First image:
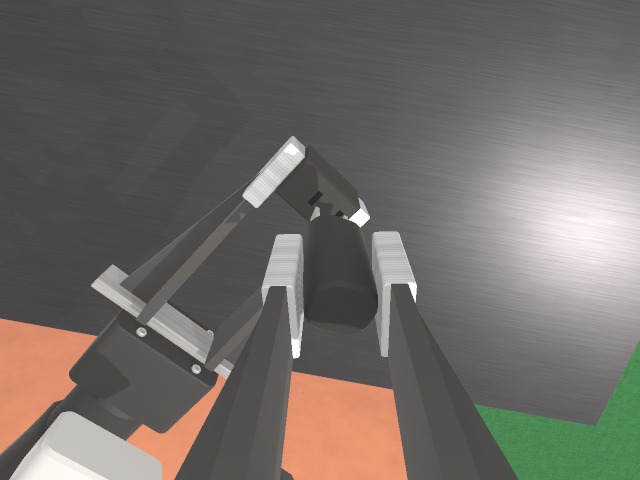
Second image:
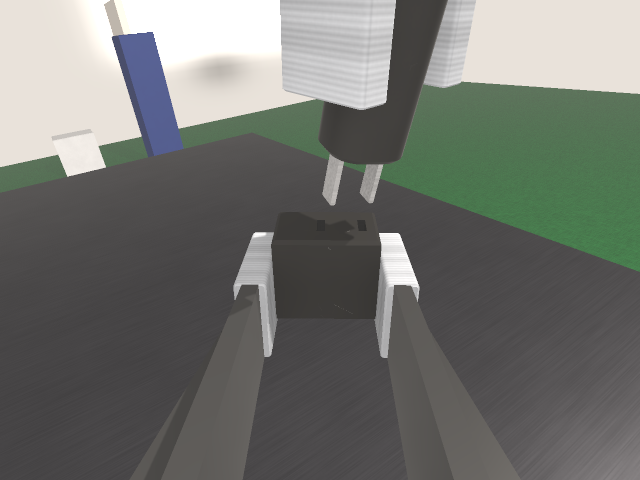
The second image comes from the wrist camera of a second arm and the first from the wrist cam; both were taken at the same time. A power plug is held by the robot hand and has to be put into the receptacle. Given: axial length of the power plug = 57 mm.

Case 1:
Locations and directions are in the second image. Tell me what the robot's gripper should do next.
Swing the power plug's rear end 10° left and 4° to the far side, pivoting on its leading end. Roll it 23° clockwise, as seen from its rear end. Shift the power plug 1.6 mm left. Then guide it straight in.

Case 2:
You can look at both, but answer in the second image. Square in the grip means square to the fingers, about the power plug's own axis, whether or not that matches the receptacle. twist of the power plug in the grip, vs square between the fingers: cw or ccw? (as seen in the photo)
cw

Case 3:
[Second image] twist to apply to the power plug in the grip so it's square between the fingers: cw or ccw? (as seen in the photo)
ccw

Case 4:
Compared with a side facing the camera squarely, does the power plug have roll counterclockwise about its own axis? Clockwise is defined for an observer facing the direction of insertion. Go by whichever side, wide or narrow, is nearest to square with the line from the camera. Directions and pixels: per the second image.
yes

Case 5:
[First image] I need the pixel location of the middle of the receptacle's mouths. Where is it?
[325, 208]

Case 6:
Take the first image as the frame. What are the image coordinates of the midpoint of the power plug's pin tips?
[328, 217]

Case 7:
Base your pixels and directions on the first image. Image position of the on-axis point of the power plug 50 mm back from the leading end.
[340, 296]

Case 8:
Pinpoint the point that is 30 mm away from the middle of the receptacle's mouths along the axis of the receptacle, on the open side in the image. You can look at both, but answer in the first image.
[325, 235]

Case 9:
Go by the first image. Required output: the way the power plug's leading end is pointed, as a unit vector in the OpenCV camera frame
[-0.05, -0.56, 0.83]

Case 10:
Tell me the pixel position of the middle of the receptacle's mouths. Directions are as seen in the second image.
[341, 225]

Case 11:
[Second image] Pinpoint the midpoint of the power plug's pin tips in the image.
[347, 199]

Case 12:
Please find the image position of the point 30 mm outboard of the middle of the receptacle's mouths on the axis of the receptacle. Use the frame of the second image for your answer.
[343, 128]

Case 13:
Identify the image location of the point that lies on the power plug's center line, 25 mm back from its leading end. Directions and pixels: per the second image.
[366, 118]

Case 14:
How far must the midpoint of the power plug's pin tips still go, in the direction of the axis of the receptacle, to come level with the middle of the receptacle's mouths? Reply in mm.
8.6 mm

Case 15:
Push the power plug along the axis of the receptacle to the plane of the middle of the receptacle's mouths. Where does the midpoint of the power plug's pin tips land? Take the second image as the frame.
[346, 225]

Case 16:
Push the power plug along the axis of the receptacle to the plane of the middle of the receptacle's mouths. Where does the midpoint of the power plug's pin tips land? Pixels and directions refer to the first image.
[328, 210]
